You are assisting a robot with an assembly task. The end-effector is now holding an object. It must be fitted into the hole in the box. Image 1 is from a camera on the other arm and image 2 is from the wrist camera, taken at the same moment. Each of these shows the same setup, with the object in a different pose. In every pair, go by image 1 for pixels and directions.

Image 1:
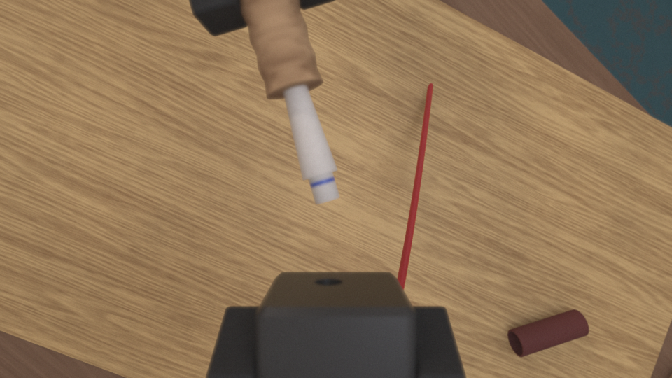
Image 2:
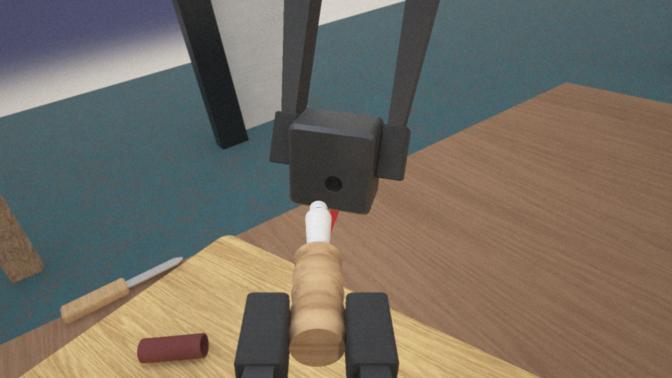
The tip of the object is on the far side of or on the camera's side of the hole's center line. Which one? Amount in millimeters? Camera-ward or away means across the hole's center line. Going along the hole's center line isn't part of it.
Camera's side, 1.4 mm
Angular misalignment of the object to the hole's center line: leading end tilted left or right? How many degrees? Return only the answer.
Right, 16 deg
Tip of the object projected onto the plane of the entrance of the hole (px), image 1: (327, 283)
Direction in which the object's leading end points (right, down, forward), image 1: [0.28, 0.96, 0.02]

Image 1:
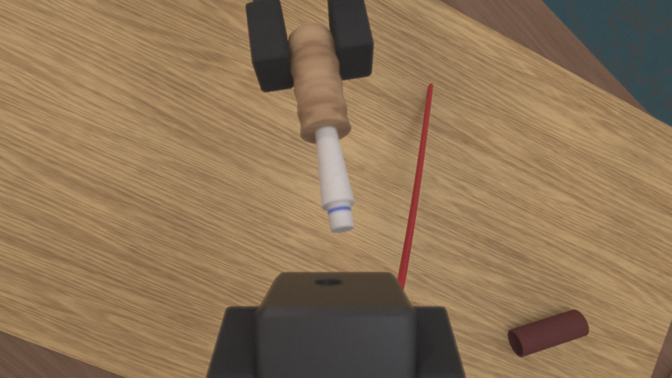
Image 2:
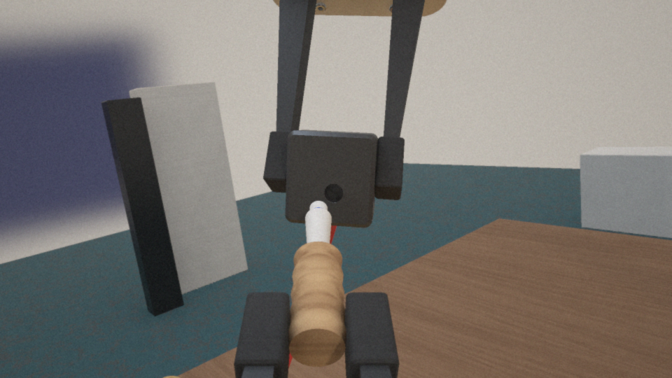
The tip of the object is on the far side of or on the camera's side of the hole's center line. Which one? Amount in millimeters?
Far side, 3.0 mm
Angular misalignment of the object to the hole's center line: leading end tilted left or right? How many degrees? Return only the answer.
Right, 9 deg
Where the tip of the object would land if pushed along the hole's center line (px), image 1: (342, 278)
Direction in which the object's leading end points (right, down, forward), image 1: [0.16, 0.93, -0.34]
